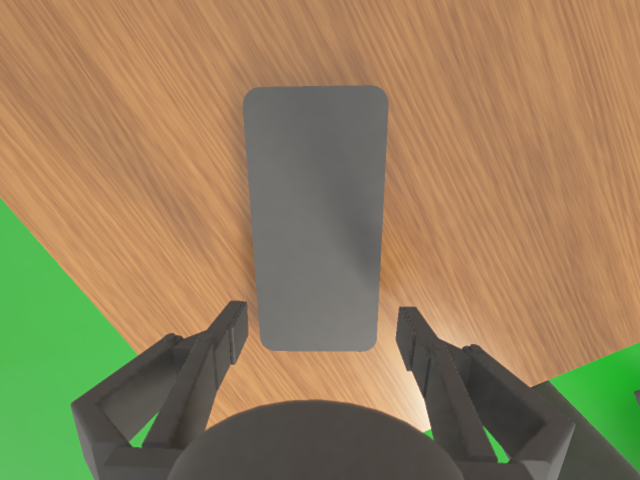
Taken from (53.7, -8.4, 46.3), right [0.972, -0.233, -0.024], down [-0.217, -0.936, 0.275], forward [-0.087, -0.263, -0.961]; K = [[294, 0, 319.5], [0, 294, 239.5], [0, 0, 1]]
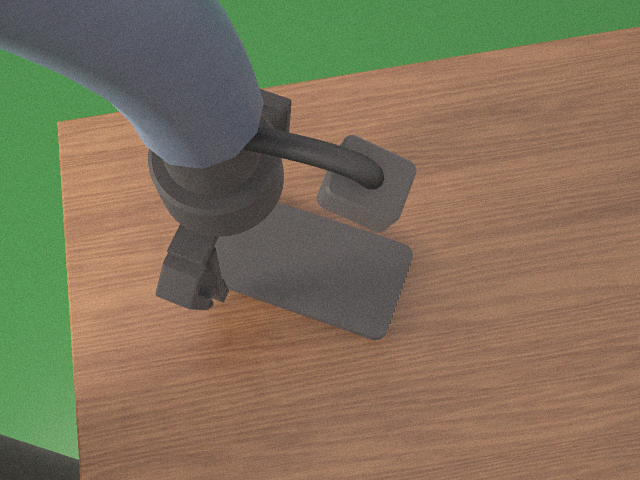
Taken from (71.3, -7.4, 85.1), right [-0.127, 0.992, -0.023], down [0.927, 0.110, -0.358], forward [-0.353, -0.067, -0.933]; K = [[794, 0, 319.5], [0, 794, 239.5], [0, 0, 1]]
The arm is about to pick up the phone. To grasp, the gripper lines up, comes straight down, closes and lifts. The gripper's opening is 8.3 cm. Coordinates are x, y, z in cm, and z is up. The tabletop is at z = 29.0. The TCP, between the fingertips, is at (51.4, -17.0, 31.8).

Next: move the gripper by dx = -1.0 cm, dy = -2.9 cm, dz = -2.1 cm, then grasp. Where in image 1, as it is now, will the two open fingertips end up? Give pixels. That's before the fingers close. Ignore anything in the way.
(255, 341) and (381, 346)

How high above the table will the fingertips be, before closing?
0.7 cm

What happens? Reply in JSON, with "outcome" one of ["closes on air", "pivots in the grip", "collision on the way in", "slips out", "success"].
{"outcome": "success"}

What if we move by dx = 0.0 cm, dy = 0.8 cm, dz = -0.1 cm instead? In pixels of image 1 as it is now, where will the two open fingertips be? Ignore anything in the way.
(244, 304) and (394, 310)

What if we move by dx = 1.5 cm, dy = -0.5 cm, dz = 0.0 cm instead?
(276, 321) and (424, 326)

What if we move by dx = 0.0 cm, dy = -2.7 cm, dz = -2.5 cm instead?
(269, 332) and (394, 337)

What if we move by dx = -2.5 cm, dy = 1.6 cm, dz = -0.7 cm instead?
(202, 295) and (346, 300)

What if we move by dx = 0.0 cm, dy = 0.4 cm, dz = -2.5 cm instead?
(256, 291) and (386, 296)

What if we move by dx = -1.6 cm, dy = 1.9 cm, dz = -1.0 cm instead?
(216, 285) and (359, 290)

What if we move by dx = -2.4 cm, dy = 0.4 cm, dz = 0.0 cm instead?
(204, 319) and (352, 325)
